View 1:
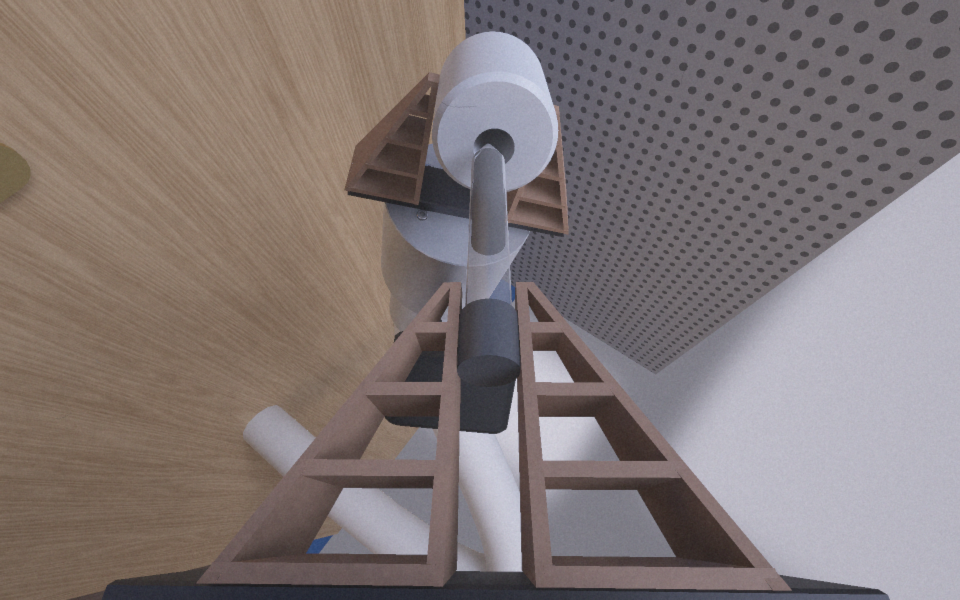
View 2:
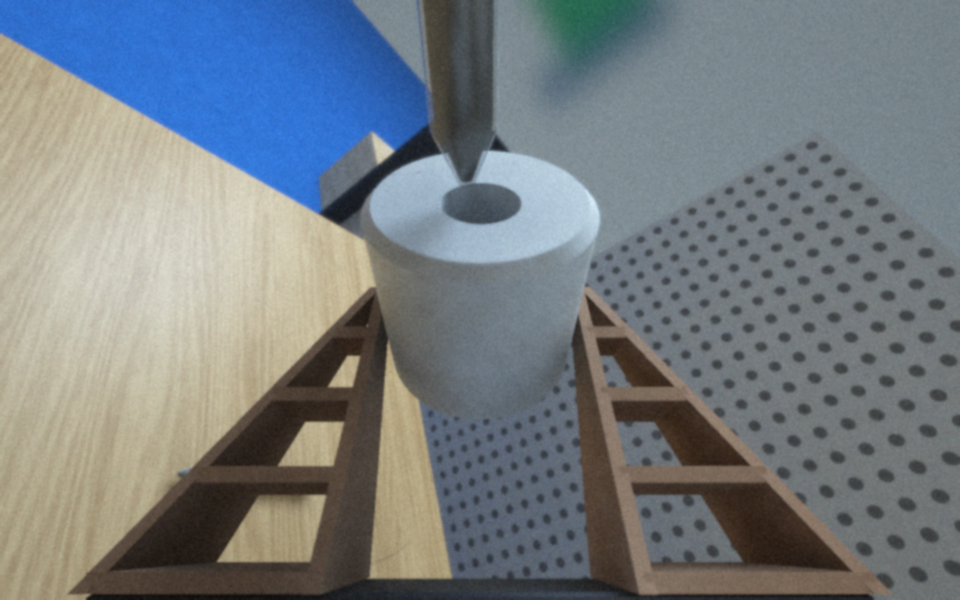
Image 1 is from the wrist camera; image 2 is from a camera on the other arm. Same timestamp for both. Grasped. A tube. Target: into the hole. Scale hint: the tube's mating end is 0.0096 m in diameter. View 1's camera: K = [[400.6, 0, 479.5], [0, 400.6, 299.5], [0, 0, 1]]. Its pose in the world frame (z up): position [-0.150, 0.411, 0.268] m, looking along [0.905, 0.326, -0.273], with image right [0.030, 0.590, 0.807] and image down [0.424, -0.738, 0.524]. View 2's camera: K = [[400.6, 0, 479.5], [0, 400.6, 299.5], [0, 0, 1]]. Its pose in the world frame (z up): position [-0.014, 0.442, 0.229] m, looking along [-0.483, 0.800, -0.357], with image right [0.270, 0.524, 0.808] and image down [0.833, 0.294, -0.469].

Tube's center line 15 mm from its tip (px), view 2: (461, 78)
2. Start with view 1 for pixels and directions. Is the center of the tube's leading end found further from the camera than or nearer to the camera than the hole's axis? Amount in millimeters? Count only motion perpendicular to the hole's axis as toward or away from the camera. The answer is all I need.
1.9 mm nearer
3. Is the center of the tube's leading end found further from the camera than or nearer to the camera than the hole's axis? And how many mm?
1.9 mm nearer
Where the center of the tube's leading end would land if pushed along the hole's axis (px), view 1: (487, 143)
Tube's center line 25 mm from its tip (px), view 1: (488, 198)
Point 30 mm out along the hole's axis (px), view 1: (498, 207)
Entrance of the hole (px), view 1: (494, 148)
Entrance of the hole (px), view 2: (481, 202)
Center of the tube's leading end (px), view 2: (466, 183)
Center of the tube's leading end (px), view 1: (488, 147)
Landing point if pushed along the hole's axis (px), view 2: (466, 198)
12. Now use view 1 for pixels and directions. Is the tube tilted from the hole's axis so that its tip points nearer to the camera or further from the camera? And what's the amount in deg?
1 degree nearer
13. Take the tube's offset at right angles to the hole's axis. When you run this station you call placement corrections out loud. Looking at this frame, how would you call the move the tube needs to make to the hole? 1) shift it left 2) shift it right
2
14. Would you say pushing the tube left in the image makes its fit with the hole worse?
Yes
